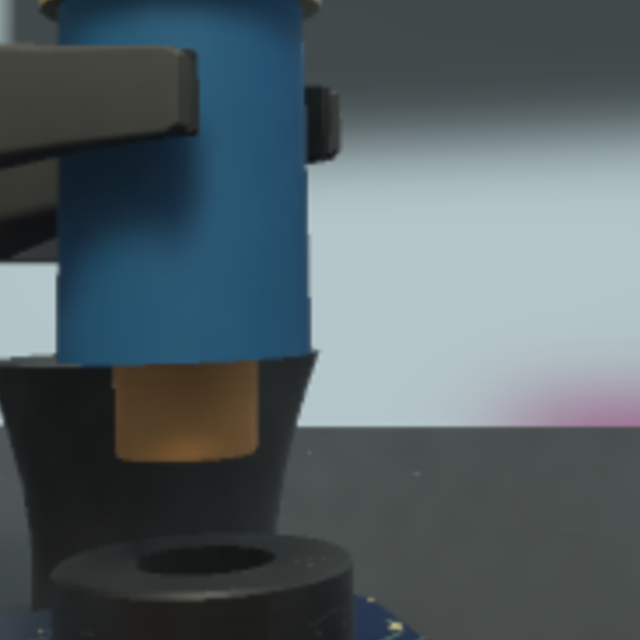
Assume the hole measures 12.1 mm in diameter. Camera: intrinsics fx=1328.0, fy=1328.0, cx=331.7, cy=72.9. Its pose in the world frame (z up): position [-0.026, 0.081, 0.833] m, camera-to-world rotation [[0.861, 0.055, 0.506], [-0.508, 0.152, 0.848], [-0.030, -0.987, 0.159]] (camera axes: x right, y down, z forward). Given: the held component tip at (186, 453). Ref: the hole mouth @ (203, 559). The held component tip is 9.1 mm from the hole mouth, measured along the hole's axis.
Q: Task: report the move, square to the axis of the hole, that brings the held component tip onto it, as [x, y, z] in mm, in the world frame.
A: [2.5, 2.5, 0.0]

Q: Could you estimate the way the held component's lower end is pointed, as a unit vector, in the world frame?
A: [0.00, 0.00, -1.00]

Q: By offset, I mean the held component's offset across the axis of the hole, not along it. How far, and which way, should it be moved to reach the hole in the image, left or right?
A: 1.3 mm right

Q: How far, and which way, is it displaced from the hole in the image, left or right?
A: 1.3 mm left

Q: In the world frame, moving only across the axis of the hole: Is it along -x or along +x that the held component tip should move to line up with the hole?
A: +x

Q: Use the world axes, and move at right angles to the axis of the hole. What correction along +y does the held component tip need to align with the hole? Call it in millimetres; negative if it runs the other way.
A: +2.5

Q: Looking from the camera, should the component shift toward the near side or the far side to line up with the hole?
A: Far side

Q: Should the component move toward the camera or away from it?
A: away

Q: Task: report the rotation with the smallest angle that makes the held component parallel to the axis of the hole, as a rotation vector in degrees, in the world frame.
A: [0, 0, 0]

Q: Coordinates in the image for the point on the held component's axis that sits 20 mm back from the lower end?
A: (183, 210)

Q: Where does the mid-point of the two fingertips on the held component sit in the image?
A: (268, 107)

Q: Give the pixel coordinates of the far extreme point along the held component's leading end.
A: (187, 445)

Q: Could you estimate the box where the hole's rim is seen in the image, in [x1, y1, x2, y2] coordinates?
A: [131, 545, 275, 575]

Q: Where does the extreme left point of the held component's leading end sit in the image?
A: (118, 456)

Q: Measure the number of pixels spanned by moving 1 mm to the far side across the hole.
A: 2.4

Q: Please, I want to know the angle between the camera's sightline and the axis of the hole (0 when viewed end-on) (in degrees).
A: 79°

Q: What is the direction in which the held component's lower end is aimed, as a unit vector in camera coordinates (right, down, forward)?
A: [0.03, 0.99, -0.16]

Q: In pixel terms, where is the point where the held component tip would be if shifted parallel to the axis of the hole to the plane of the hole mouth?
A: (188, 568)

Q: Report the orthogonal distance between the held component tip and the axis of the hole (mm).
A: 3.5 mm
